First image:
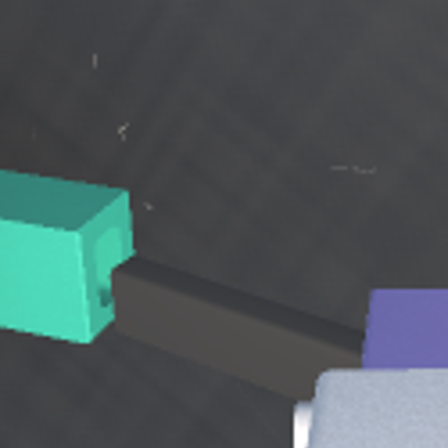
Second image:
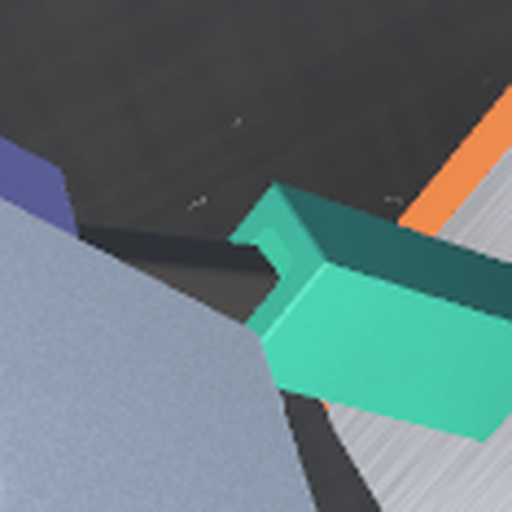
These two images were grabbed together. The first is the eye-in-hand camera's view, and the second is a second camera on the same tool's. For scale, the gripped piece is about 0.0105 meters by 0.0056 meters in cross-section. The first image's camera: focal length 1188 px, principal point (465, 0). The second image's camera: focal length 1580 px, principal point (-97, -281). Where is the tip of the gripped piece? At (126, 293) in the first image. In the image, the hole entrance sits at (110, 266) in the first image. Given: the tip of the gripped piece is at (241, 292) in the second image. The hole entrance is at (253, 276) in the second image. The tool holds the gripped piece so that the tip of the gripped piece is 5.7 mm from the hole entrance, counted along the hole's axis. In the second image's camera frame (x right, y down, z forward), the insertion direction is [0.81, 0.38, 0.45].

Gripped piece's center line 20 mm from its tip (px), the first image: (236, 332)
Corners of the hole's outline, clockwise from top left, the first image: (93, 242), (119, 220), (125, 288), (101, 311)
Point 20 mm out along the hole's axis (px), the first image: (231, 287)
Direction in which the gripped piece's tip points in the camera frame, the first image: [-0.88, -0.15, 0.45]
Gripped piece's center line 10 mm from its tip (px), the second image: (185, 287)
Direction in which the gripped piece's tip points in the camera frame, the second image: [0.74, 0.28, 0.61]
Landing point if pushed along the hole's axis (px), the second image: (276, 302)
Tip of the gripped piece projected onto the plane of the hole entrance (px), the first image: (92, 287)
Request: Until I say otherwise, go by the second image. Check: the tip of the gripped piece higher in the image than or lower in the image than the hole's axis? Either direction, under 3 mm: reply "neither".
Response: neither
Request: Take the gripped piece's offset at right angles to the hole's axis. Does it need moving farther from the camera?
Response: Yes.
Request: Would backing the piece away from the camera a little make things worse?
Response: No
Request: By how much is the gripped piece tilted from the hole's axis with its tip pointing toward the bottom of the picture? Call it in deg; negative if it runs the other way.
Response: -7
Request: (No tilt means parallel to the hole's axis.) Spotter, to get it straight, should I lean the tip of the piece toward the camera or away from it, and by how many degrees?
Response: Toward the camera, 10°
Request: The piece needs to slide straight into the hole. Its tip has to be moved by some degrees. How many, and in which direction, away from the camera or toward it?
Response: 10 degrees, toward the camera.
